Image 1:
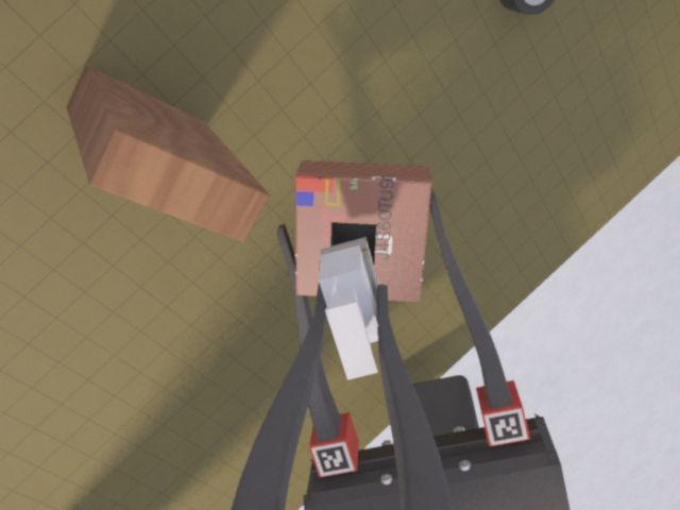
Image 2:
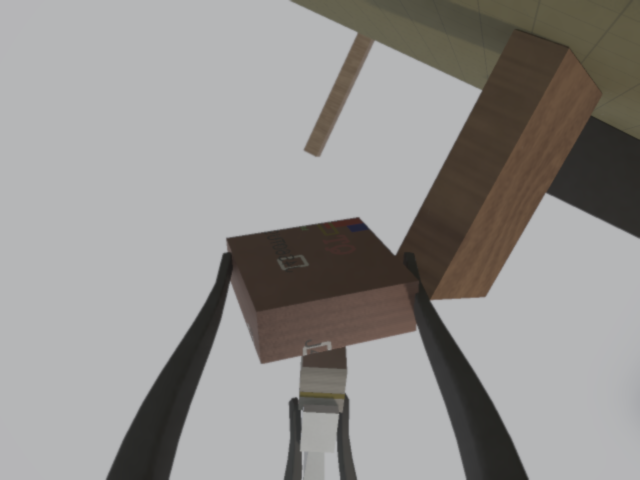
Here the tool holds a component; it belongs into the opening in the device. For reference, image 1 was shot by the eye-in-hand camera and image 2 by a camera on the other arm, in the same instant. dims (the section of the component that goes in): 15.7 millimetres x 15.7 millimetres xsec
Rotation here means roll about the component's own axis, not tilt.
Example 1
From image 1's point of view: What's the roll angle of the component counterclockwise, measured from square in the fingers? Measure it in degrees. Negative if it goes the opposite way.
18
